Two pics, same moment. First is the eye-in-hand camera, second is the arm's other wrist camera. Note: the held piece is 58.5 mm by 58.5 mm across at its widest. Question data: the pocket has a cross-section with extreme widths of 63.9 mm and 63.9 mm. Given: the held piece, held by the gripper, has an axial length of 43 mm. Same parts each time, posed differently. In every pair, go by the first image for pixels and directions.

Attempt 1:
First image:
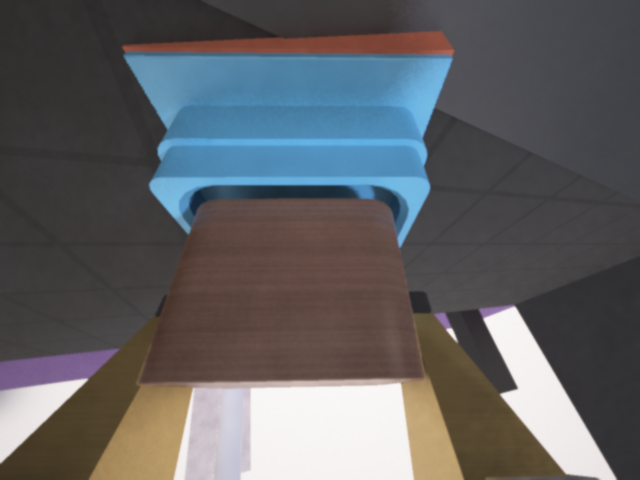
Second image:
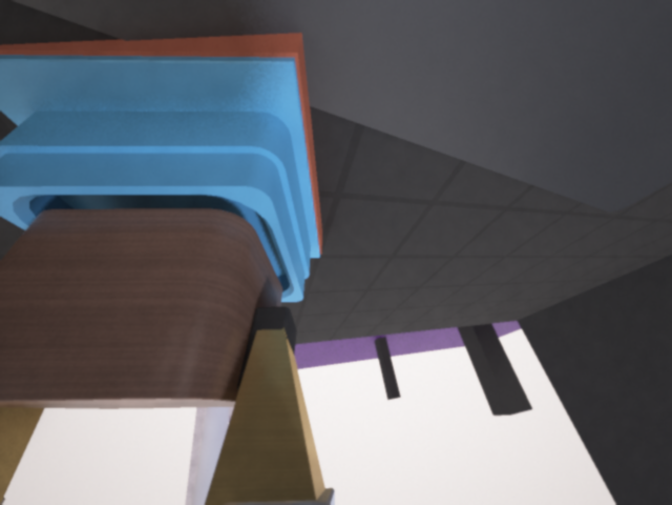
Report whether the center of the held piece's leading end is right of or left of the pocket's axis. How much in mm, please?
0.0 mm
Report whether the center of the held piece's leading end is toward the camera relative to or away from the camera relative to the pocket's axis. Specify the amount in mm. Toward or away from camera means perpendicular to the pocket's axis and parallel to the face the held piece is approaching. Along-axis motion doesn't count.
0.0 mm
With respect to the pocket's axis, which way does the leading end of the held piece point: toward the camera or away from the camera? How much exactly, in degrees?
0°
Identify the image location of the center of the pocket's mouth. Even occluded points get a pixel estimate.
(301, 251)

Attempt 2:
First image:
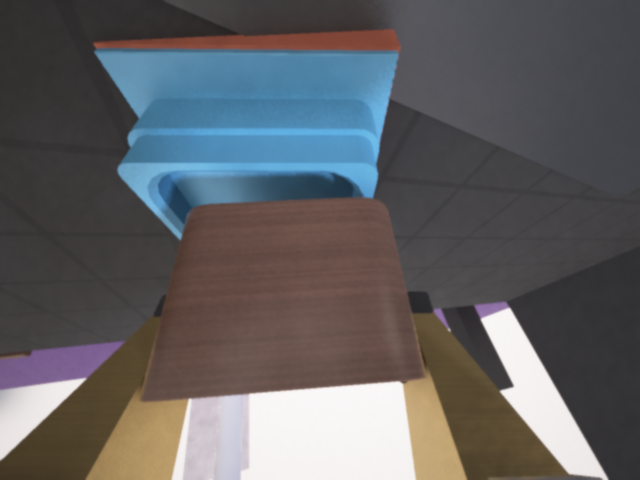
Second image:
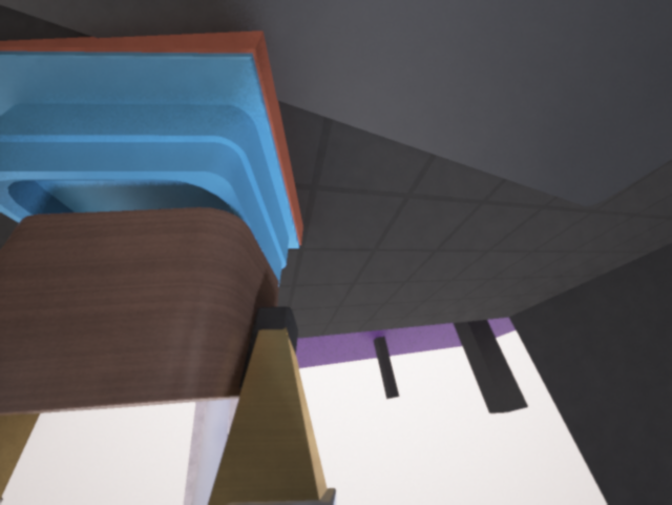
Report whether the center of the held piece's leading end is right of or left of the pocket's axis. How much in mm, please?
10.1 mm right
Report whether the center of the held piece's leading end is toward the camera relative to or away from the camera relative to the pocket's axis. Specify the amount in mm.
5.1 mm toward
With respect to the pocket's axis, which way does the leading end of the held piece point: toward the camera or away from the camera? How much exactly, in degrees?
3° toward
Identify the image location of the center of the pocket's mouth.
(271, 237)

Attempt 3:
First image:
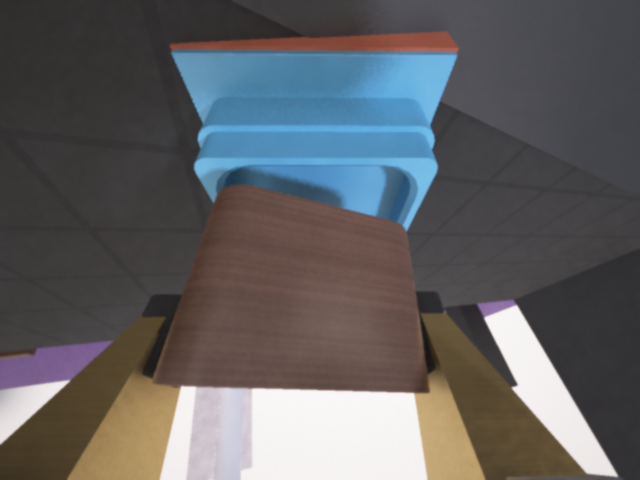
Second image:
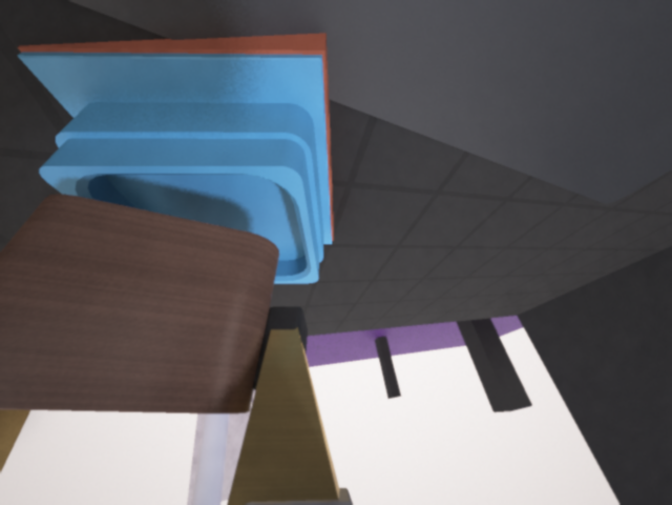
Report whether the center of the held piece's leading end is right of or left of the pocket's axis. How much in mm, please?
6.1 mm left
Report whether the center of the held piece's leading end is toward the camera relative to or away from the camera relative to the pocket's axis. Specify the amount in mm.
4.0 mm toward
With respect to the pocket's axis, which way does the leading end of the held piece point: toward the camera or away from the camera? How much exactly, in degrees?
3° toward
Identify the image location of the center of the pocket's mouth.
(319, 231)

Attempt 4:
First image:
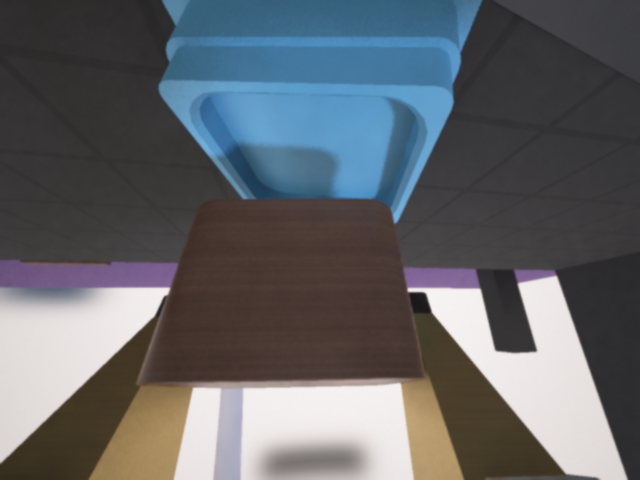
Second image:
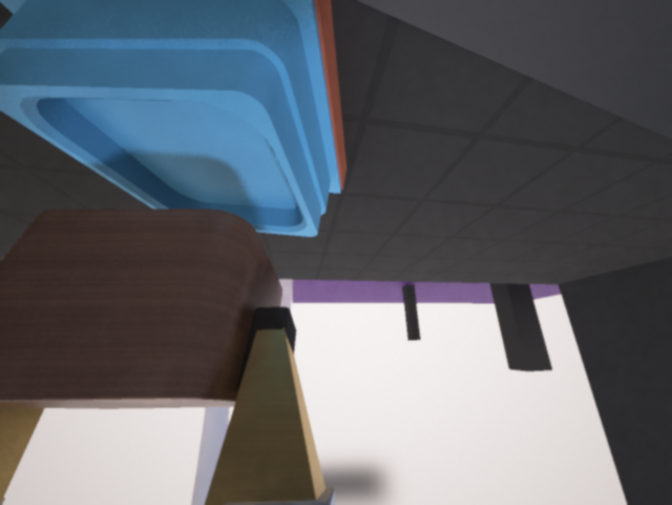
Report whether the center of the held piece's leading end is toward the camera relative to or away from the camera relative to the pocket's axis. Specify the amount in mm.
10.0 mm away
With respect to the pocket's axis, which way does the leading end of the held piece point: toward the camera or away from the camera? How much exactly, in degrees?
14° away
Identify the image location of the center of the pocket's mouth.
(314, 177)
